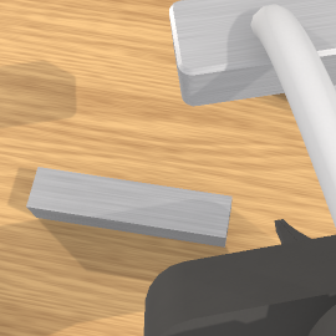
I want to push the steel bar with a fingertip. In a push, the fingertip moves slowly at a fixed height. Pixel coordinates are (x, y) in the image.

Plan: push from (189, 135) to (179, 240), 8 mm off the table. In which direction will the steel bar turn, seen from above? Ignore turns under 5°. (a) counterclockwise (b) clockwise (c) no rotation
b
